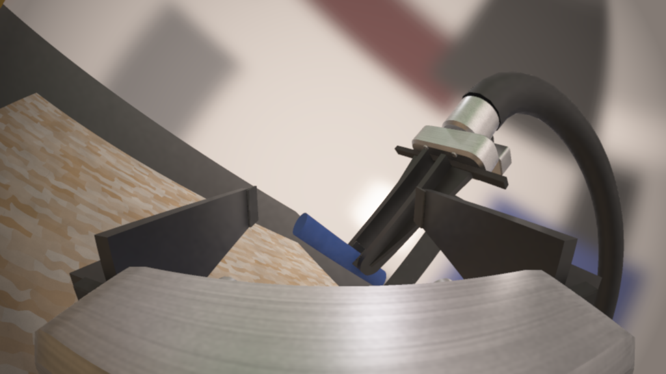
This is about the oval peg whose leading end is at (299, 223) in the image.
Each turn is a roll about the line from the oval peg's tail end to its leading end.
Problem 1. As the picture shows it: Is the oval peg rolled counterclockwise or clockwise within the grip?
counterclockwise

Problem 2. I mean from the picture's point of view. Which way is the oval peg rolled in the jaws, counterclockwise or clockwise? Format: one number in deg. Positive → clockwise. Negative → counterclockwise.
-30

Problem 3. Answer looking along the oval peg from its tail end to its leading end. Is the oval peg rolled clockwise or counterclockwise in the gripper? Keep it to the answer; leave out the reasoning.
clockwise

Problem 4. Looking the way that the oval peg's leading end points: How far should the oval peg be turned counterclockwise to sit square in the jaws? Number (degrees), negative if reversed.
30
